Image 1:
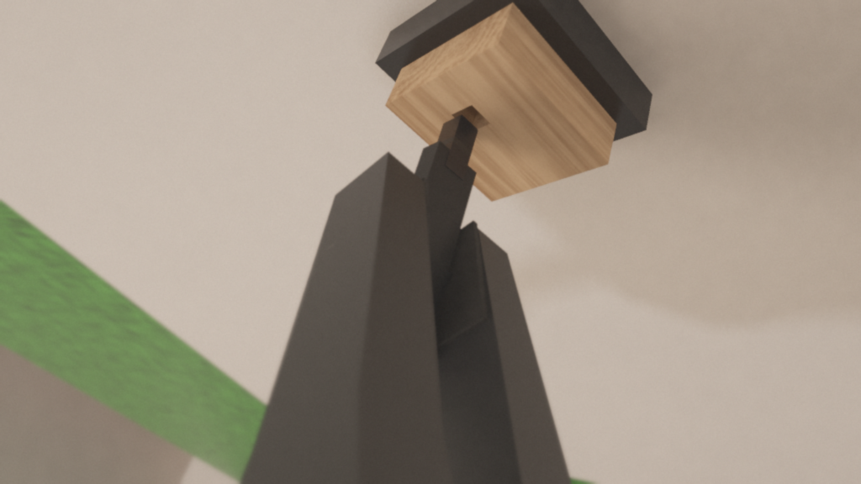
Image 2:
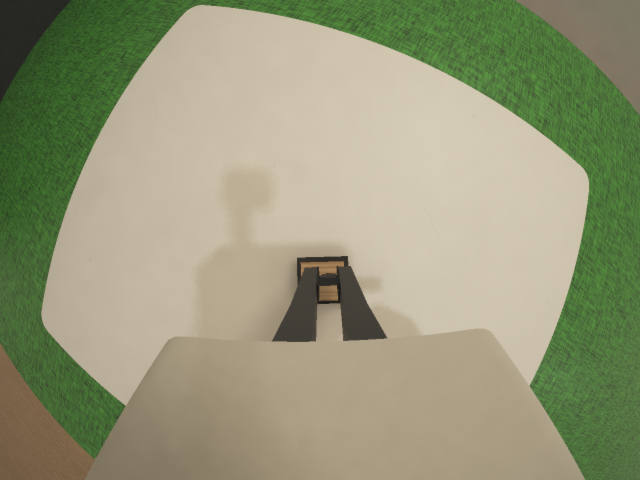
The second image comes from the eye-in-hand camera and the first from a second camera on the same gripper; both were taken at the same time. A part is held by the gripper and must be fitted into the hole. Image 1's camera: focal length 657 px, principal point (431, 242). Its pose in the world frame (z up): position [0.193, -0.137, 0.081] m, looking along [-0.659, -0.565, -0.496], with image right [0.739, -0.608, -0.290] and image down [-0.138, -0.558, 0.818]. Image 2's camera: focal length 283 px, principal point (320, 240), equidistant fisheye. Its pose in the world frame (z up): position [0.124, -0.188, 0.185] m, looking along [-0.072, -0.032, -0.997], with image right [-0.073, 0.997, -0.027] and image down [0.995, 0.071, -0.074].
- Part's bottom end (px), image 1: (461, 125)
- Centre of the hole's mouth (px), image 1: (470, 119)
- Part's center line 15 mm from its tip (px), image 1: (436, 204)
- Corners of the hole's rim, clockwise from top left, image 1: (451, 114), (471, 104), (490, 123), (469, 132)
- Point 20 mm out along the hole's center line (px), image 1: (431, 227)
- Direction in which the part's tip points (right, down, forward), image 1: [0.26, -0.83, 0.49]
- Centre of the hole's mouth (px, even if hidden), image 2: (329, 279)
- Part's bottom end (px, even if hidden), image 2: (329, 275)
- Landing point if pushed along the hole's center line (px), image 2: (329, 275)
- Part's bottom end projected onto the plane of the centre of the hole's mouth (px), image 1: (461, 123)

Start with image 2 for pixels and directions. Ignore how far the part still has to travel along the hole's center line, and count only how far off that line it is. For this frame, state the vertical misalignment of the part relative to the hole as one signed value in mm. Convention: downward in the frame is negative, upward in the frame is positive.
+2.0 mm

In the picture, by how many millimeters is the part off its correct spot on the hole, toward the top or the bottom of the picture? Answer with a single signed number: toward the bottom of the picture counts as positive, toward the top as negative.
-2.0 mm

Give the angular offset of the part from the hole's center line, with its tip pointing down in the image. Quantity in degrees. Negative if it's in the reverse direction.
-1

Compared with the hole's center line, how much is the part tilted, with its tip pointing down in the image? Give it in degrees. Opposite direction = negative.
-1

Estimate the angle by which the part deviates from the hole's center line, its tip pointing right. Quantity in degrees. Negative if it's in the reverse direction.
2

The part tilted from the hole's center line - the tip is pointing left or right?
Right
